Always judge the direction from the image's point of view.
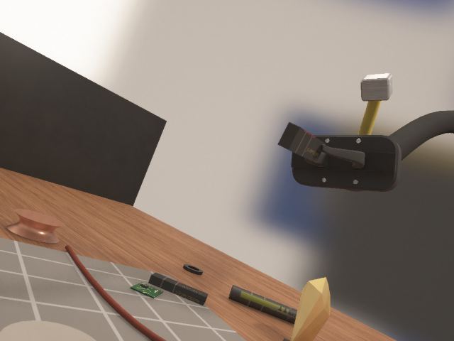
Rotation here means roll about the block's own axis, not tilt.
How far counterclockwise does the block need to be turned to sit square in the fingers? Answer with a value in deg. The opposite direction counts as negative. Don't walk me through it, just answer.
24
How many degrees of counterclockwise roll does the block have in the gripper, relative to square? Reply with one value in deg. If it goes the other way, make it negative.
-24
